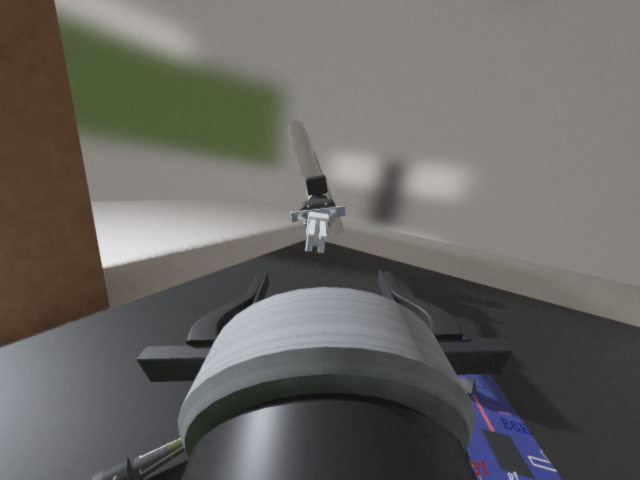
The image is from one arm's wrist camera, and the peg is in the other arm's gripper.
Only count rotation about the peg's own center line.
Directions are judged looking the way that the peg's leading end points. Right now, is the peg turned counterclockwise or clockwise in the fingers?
Counterclockwise
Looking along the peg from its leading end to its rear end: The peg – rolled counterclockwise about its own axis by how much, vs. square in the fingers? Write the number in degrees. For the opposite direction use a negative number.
-15
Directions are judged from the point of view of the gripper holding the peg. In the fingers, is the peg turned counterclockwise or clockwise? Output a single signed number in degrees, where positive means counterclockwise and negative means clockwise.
15
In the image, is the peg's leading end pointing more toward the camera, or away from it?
Toward
